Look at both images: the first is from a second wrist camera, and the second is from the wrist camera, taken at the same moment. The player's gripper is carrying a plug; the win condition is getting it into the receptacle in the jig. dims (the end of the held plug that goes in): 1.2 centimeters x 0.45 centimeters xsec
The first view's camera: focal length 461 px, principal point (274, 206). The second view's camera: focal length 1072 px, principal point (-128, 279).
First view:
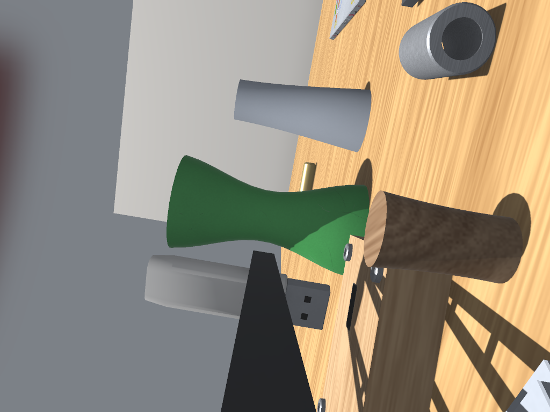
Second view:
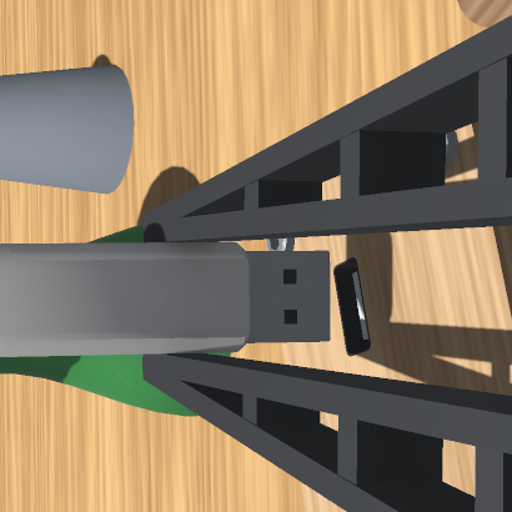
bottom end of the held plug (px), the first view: (326, 307)
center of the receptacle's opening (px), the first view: (351, 306)
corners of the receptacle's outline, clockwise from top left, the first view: (353, 283), (356, 286), (349, 330), (346, 325)
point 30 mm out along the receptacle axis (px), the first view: (250, 289)
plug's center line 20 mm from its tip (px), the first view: (255, 295)
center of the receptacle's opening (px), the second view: (351, 306)
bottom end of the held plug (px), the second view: (322, 295)
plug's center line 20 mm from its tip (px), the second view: (178, 297)
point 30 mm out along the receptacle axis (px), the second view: (149, 308)
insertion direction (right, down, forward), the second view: [0.99, 0.00, 0.15]
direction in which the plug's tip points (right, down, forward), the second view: [0.99, -0.01, 0.12]
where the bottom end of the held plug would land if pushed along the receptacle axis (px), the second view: (380, 295)
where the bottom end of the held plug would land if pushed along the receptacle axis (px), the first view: (356, 312)
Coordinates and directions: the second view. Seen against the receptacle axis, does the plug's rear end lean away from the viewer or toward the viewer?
away
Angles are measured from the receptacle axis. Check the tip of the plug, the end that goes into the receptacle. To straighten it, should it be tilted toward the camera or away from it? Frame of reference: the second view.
Away from it
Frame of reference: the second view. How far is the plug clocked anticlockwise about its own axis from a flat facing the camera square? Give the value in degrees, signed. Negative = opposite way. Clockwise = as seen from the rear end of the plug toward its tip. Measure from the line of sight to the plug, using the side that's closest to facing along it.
-2
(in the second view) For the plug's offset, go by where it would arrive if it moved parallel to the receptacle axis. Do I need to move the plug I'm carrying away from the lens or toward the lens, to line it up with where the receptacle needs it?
I need to move it away from the lens.
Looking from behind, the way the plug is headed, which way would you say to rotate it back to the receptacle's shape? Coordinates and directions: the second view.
Counterclockwise.
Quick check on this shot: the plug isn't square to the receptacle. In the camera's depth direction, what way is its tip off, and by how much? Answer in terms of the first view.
Toward the camera, 2°
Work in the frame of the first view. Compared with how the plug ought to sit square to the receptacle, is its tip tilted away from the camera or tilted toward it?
Toward it
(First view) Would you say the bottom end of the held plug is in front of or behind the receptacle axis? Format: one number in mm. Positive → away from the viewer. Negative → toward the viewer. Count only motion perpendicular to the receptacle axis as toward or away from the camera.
-6.5
